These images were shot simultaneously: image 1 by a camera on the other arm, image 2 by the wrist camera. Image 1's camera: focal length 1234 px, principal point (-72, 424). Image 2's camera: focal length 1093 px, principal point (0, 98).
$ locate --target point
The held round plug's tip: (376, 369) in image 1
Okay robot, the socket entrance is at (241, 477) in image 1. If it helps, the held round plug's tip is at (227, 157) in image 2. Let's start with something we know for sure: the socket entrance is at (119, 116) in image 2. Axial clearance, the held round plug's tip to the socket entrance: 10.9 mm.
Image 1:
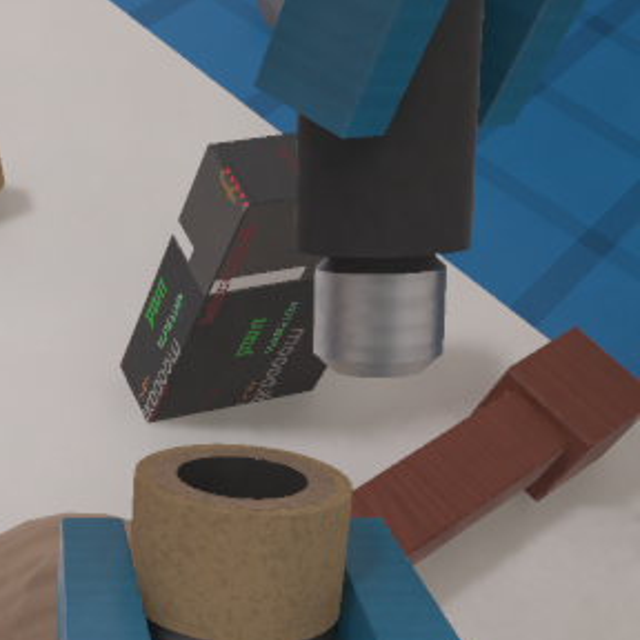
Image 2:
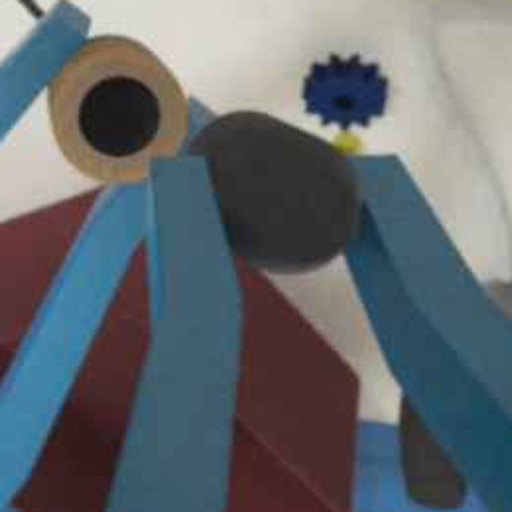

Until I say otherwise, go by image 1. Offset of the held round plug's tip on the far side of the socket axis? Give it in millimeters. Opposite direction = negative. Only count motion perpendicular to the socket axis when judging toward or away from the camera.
11
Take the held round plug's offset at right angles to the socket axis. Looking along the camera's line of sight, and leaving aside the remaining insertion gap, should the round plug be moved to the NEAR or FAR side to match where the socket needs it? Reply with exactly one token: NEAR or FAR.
NEAR
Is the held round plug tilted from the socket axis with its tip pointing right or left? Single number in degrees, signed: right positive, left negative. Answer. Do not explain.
4
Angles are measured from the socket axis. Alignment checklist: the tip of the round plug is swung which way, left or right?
right
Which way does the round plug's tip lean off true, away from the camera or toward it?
Toward
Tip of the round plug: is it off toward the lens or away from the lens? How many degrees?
Toward the lens, 3°
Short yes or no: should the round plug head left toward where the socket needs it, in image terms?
Yes
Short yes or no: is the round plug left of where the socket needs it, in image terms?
No
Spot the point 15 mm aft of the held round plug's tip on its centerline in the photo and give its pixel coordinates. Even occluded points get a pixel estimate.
(380, 239)
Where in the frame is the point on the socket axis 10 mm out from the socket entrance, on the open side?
(248, 392)
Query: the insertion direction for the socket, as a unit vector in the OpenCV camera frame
[0.00, 0.95, 0.30]
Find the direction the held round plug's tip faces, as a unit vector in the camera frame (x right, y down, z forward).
[0.05, 0.97, 0.23]
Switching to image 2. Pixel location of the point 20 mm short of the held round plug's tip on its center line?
(253, 177)
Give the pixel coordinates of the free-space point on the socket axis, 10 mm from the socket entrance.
(125, 128)
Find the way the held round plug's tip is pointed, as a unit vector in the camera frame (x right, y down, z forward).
[0.01, -0.09, 1.00]
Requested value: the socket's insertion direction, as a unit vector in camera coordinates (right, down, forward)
[0.01, -0.17, 0.98]
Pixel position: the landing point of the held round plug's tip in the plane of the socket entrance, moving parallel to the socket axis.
(215, 143)
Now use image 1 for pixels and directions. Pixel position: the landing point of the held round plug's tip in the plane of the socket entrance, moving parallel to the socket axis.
(366, 458)
